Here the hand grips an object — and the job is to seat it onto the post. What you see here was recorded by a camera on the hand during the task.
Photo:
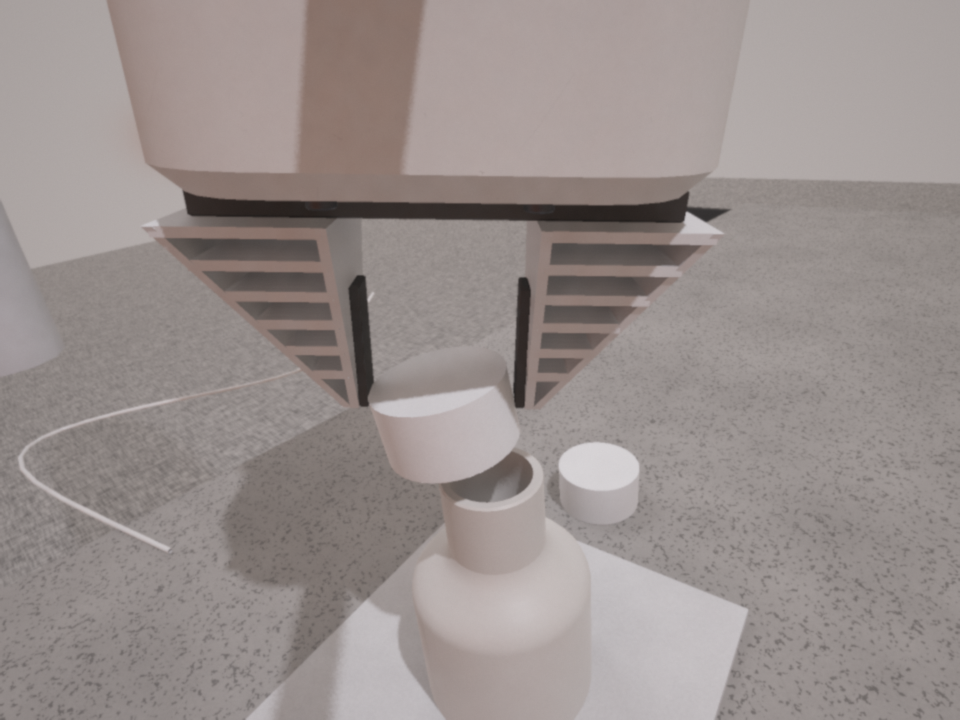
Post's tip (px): (490, 473)
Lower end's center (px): (454, 440)
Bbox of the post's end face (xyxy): [440, 444, 540, 507]
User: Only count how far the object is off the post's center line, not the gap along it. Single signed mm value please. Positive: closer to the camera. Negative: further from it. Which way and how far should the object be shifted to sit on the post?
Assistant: 3
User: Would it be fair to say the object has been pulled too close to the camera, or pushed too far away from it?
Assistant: pushed
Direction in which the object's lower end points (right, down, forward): [0.21, 0.88, 0.42]
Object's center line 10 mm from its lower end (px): (444, 404)
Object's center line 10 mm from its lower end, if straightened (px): (449, 403)
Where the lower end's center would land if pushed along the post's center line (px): (458, 470)
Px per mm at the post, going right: 4.2
